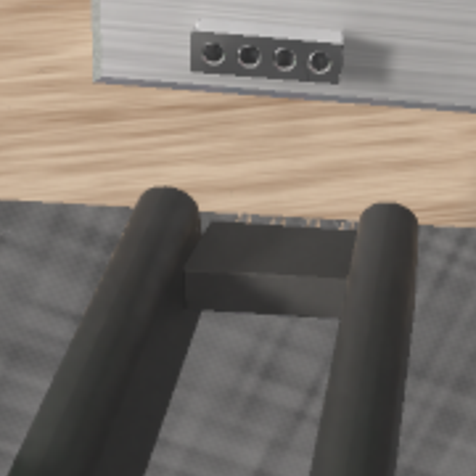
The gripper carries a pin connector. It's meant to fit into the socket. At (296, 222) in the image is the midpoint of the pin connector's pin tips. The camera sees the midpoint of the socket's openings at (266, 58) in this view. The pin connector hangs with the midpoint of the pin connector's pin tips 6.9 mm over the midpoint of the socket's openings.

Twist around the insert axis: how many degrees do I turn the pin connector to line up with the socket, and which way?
2°, clockwise

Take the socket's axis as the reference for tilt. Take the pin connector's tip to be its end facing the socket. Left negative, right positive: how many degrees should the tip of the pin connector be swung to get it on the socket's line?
-6°

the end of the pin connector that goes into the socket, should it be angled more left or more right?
left

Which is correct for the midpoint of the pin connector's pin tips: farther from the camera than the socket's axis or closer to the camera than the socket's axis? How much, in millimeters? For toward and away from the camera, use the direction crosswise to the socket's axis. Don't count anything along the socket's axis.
farther, 21.9 mm

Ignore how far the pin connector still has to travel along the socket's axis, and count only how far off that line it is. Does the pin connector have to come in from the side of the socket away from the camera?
Yes
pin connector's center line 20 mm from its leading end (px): (270, 286)
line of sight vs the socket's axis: 17°
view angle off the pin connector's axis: 27°
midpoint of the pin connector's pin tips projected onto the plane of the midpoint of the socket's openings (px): (299, 203)
